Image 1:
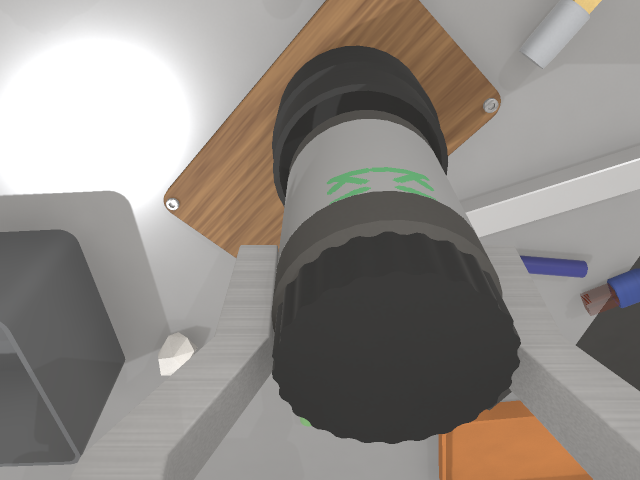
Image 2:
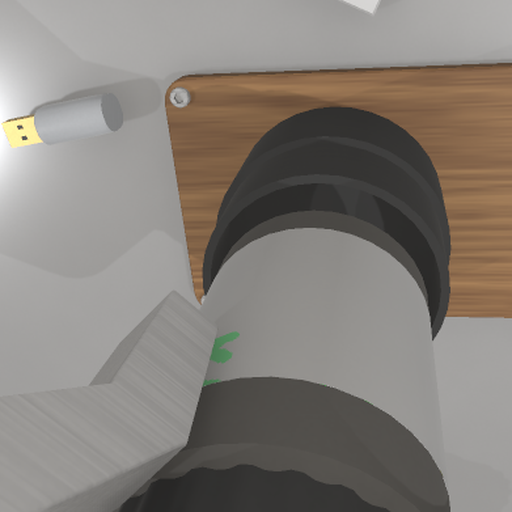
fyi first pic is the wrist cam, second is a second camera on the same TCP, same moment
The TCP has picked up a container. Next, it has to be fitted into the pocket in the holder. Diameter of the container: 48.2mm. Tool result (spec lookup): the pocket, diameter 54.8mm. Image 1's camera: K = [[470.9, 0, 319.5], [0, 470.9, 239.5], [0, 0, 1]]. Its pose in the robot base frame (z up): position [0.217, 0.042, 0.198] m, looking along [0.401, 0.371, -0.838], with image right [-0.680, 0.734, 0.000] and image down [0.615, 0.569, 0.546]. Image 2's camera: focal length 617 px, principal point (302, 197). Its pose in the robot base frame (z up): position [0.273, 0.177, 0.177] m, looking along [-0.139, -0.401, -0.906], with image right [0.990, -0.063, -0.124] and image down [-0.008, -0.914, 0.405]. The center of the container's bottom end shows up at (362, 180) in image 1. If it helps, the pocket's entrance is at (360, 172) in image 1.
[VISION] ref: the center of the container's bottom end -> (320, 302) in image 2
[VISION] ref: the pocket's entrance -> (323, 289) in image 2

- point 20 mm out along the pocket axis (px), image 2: (314, 341)
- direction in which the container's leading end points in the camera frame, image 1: [0.00, -0.55, 0.84]
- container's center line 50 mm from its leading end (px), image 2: (289, 481)
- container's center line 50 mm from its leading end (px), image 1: (378, 272)
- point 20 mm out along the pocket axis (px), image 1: (364, 200)
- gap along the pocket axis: 5.8 mm
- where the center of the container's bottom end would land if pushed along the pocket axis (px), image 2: (322, 288)
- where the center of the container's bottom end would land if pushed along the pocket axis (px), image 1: (360, 172)
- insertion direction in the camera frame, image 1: [0.00, -0.55, 0.84]
